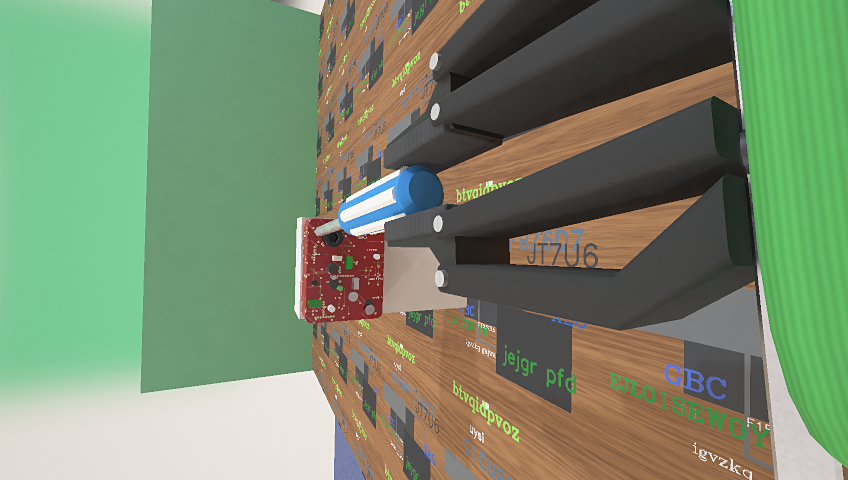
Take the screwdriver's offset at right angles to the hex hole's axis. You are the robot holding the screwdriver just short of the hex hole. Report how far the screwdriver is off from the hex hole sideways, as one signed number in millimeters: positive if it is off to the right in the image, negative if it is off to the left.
-10 mm
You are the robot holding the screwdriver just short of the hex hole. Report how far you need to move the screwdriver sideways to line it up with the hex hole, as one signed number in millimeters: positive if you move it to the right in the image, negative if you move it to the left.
+10 mm
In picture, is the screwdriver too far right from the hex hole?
No
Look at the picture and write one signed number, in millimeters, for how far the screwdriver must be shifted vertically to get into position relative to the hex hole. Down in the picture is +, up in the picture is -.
+4 mm
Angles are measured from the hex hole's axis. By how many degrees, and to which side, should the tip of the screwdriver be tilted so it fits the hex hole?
6° to the right
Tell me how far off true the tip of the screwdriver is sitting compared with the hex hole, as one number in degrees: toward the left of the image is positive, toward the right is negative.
6°
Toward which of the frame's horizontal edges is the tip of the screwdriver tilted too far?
Toward the bottom edge
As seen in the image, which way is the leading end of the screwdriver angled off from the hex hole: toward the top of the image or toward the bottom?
bottom
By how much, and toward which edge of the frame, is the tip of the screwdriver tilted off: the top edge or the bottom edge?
6° toward the bottom edge
